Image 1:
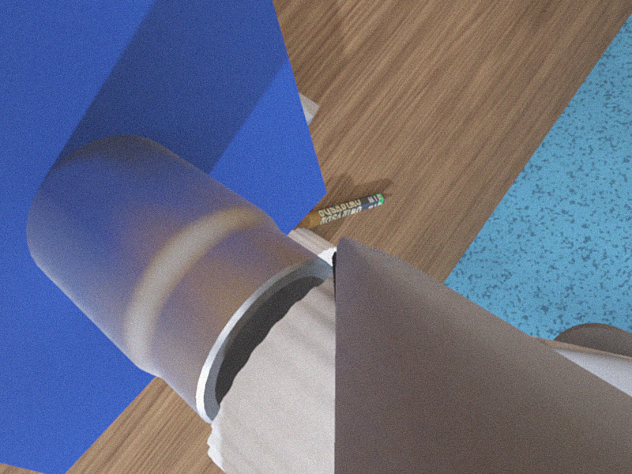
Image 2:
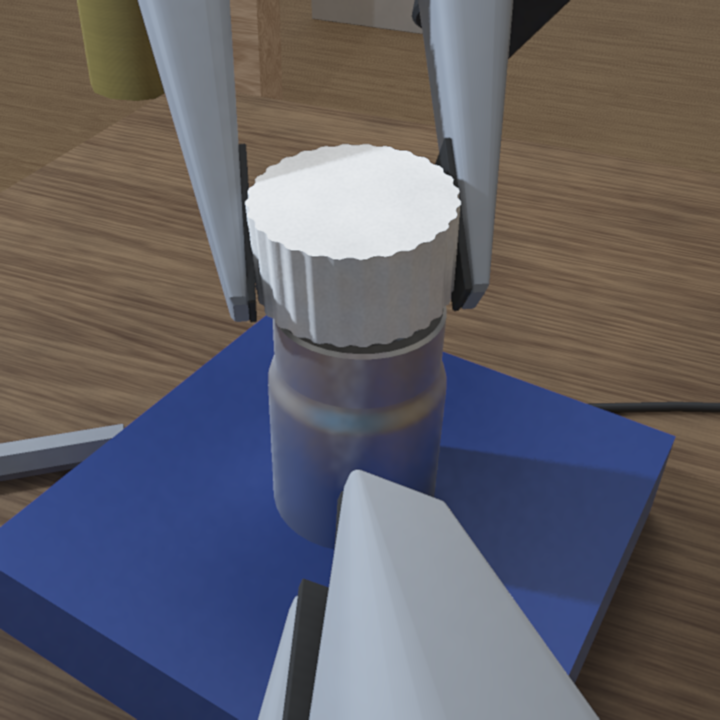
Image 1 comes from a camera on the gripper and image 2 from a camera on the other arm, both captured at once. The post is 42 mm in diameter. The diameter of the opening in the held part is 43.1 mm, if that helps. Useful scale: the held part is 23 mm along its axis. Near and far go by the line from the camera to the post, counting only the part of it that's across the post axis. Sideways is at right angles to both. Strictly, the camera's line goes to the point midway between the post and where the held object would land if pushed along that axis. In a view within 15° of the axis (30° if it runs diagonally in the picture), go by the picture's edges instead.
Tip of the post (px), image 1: [277, 345]
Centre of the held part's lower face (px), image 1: [291, 366]
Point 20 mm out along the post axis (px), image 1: [349, 402]
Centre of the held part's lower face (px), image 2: [354, 281]
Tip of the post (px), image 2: [359, 303]
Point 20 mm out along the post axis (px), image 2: [362, 230]
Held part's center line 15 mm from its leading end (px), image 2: [353, 228]
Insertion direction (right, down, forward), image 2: [-0.03, 0.79, 0.61]
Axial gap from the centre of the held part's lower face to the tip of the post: 6 mm
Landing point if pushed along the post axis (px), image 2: [354, 301]
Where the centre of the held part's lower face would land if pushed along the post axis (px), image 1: [272, 350]
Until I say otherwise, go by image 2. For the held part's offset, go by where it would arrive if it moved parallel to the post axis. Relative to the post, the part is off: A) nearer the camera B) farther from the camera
B
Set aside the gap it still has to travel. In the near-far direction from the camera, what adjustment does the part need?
Move it nearer the camera.
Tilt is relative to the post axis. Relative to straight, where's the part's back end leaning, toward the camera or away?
It's leaning toward the camera.
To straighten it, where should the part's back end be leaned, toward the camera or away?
It should be leaned away from the camera.
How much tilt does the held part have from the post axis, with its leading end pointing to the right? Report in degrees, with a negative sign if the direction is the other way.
+2
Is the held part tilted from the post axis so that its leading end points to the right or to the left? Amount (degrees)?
2 degrees right
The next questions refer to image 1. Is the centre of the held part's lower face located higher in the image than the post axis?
No
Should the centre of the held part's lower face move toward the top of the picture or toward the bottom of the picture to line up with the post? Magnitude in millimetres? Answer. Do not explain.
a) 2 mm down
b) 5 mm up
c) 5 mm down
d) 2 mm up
d
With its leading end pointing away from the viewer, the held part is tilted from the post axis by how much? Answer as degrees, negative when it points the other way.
-6
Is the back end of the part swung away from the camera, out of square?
Yes
